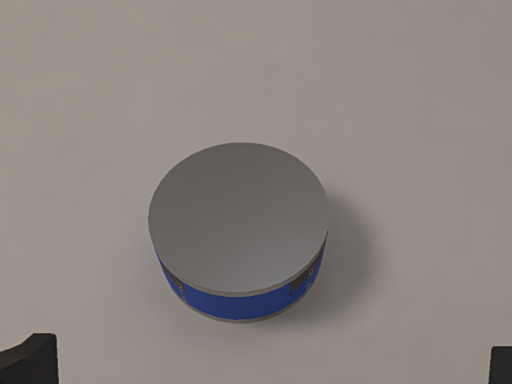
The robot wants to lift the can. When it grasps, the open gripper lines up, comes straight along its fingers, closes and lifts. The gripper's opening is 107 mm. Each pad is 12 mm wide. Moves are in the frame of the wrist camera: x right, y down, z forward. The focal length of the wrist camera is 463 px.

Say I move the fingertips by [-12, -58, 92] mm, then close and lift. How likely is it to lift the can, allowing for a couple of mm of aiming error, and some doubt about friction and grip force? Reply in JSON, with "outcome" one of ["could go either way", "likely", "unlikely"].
{"outcome": "unlikely"}

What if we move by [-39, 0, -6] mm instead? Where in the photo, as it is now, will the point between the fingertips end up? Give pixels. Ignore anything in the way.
[107, 378]
